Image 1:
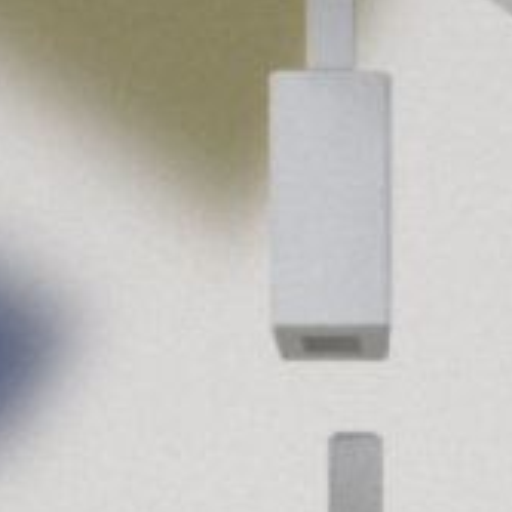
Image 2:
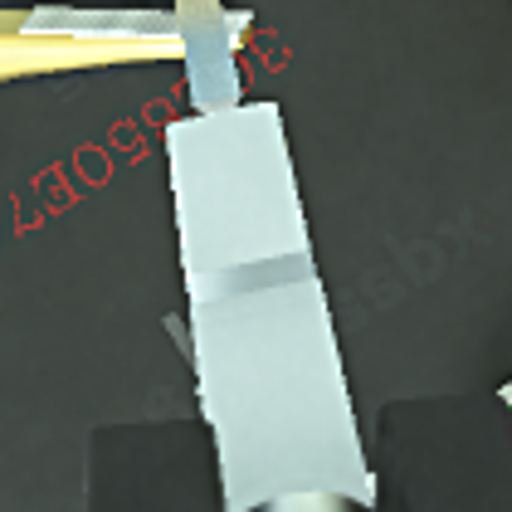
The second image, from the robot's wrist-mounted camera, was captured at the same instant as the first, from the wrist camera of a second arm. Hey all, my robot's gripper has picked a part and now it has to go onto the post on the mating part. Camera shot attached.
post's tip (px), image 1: (355, 435)
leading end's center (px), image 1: (332, 345)
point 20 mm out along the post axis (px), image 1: (355, 237)
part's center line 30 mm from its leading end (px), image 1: (331, 48)
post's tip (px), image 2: (222, 124)
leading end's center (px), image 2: (229, 155)
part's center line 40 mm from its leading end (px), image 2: (281, 432)
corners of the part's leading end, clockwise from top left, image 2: (164, 123), (274, 97), (292, 185), (187, 208)
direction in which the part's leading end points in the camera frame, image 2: [-0.05, -0.68, 0.73]
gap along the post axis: 9.1 mm
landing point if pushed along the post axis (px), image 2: (219, 106)
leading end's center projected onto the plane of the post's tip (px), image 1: (332, 435)

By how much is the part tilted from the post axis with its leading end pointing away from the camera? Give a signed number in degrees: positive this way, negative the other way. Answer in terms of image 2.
0

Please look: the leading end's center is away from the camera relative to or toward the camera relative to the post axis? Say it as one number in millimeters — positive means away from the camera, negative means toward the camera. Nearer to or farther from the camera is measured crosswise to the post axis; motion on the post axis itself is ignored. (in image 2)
-2.4

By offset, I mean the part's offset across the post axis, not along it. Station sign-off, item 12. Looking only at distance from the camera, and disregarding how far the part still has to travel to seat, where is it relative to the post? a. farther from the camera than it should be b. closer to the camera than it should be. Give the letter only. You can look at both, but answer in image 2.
b

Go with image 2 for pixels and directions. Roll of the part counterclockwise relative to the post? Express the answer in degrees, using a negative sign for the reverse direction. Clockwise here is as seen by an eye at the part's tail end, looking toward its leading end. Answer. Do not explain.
0
